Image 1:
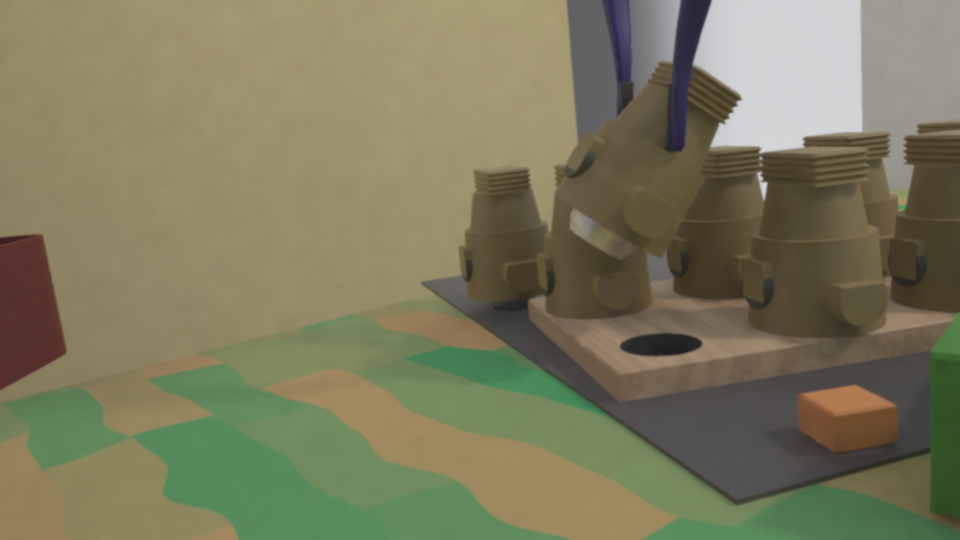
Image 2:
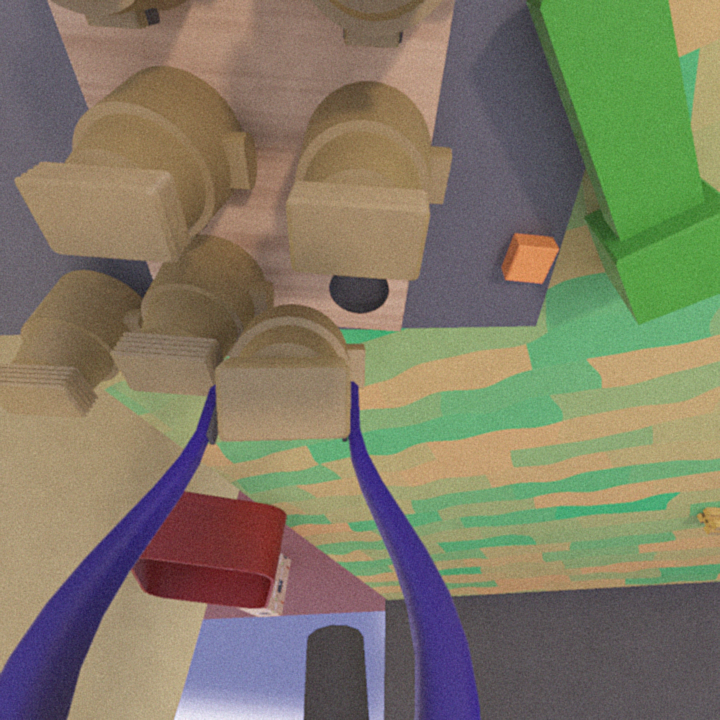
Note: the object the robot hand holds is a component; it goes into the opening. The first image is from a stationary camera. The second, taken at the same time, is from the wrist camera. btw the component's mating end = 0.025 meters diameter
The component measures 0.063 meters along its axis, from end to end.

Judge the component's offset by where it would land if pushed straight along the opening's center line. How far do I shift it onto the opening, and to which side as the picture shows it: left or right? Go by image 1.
18.6 mm to the right

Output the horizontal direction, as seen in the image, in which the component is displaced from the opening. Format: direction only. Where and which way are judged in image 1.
left

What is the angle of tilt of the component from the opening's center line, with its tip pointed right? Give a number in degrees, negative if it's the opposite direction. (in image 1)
-36

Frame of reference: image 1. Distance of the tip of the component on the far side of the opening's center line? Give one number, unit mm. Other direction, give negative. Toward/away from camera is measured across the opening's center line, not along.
+18.0
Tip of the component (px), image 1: [595, 243]
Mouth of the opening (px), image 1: [660, 344]
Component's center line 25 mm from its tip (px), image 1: [635, 179]
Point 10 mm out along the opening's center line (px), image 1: [658, 313]
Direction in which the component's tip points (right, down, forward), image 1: [-0.51, 0.84, 0.19]
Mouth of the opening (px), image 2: [359, 290]
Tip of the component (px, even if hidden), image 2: [294, 356]
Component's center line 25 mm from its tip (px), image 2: [291, 370]
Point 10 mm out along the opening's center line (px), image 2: [357, 304]
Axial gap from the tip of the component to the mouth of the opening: 30.9 mm
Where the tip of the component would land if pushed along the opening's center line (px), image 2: [305, 307]
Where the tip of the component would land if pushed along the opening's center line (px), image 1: [602, 332]

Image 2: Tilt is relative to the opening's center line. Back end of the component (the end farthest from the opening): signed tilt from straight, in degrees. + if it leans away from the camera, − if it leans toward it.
-36°

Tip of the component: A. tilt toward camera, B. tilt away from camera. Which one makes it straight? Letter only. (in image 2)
A

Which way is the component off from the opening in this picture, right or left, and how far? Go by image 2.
Left, 21.5 mm

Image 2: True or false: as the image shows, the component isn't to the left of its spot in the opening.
False

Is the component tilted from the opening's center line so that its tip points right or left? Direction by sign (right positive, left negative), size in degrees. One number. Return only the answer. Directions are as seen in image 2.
-3
